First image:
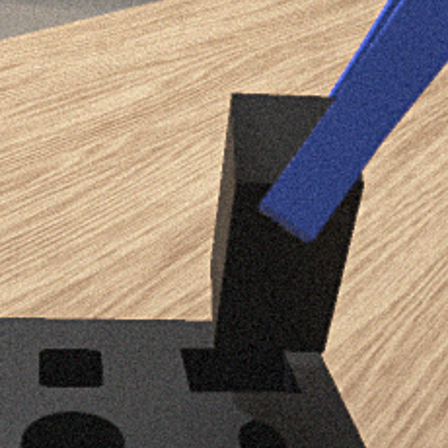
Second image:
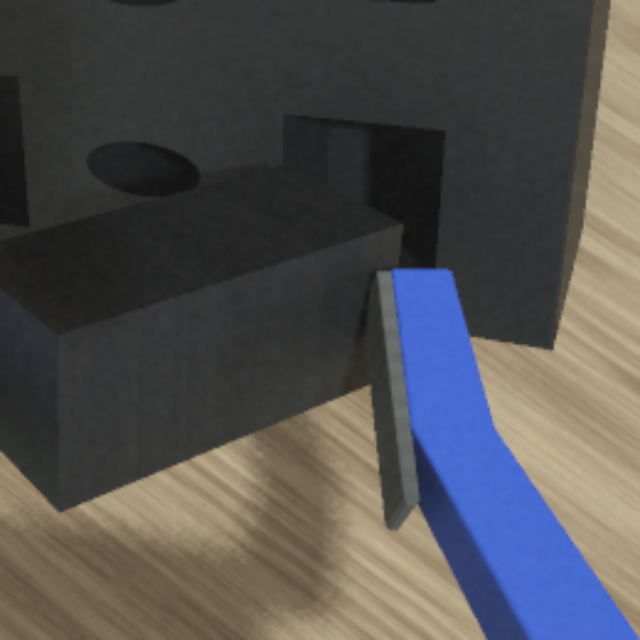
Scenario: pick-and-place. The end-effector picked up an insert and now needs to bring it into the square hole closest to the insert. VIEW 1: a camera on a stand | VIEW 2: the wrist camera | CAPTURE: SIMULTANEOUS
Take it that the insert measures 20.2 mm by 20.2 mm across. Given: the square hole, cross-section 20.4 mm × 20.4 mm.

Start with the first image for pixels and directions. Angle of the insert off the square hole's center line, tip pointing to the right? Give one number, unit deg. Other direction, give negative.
-3
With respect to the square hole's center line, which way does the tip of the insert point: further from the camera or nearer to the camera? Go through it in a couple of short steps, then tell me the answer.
If it were straight, the insert would be seen about 69° from end-on
It's seen about 38° from end-on
Its rear end leans 69 - 38 = 31° nearer to the camera, so its tip points further from the camera
So: further
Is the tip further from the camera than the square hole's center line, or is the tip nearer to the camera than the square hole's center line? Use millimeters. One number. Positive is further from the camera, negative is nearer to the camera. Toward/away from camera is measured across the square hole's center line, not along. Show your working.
The first image: tip at [265, 306], square hole at [238, 369]
The second image: tip at [332, 269], square hole at [358, 197]
Let g be the gap along the axis, d the offset away from the first image's camera, and s the offset to the right in the first image
s ≈ 4.3 mm
In the first image it looks 11.9 mm out along the axis: 0.92 g + 0.4 d = 11.9
In the second image it looks 2.2 mm across the axis (right is positive): 0.94 d + 0.33 s = 2.2
Solving: g = 12.6 mm, d = 0.8 mm
So: 0.8
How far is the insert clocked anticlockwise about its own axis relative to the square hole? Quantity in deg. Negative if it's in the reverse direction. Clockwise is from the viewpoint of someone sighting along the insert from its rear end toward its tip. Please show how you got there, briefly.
Across its tip, its midline runs from [211, 304] to [319, 308]
Matched to the square hole, that would run from [211, 307] to [319, 306]
So it's rolled about 3° clockwise
So: -3
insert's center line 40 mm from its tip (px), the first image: [292, 157]
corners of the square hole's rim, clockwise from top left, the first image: [179, 347], [283, 348], [301, 393], [189, 392]
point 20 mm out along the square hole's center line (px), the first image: [245, 269]
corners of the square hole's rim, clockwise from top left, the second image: [283, 113], [445, 130], [434, 281], [281, 257]
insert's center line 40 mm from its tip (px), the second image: [45, 365]
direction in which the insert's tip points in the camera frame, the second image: [0.83, -0.22, 0.51]
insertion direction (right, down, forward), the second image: [0.42, -0.37, 0.83]
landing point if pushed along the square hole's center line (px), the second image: [358, 228]
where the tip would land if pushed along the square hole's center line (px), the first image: [261, 369]
